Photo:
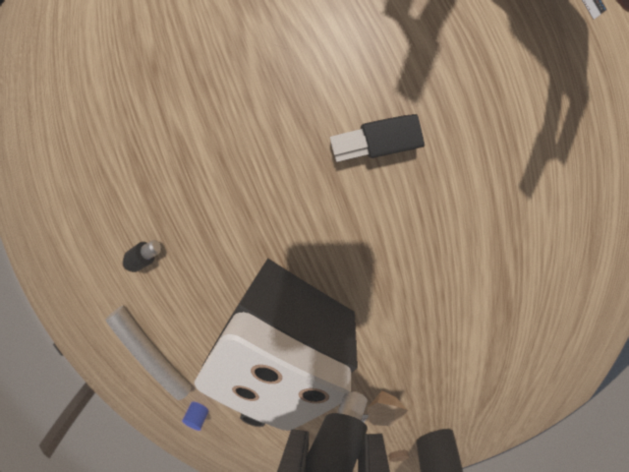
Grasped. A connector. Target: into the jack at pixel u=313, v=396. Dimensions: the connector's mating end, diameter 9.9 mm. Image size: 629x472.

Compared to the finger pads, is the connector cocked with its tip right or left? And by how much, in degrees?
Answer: Right, 17°

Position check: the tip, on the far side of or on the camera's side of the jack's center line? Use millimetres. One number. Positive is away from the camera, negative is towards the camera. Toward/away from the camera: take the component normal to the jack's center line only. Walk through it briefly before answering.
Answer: Tip at (356, 395), jack at (313, 396)
Gap along the axis ≈ 2.4 mm
Pushed straight in, it lands at (356, 391)
Its miss has a component of 6.2 px towards the camera
Scale that way ≈ 1.18 px/mm
Offset = 6.2 / 1.18 = 5.3 mm
Answer: -5.3

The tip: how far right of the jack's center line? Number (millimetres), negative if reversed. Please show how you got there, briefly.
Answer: Tip at (356, 395), jack at (313, 396)
Gap along the axis ≈ 2.4 mm
Pushed straight in, it lands at (356, 391)
Its miss has a component of 42.3 px right
Scale that way ≈ 2.37 px/mm
Offset = 42.3 / 2.37 = 17.8 mm
Answer: +17.8
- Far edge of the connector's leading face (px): (355, 399)
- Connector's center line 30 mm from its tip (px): (331, 459)
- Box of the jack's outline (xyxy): [302, 390, 325, 401]
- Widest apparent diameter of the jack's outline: 24 px
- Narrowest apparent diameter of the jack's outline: 12 px
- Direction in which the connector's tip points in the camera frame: [0.37, -0.36, 0.85]
